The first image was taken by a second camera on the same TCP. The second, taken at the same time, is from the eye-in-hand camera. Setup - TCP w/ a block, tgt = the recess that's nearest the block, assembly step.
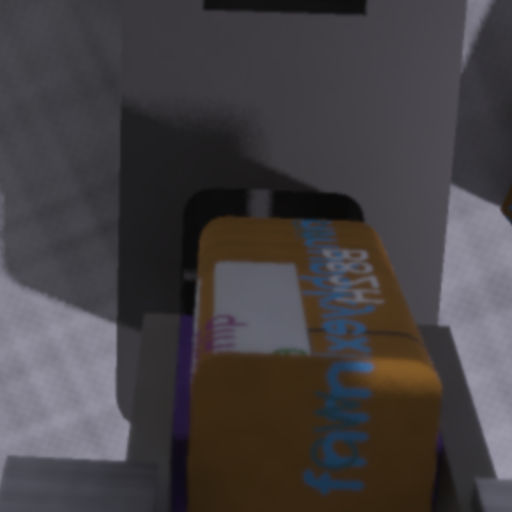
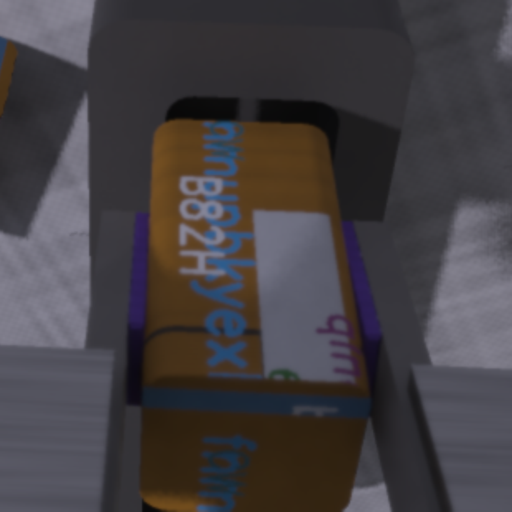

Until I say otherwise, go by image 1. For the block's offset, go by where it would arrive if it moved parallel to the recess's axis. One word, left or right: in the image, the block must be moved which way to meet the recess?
left
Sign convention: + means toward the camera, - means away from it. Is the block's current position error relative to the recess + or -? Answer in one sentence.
The error is -.
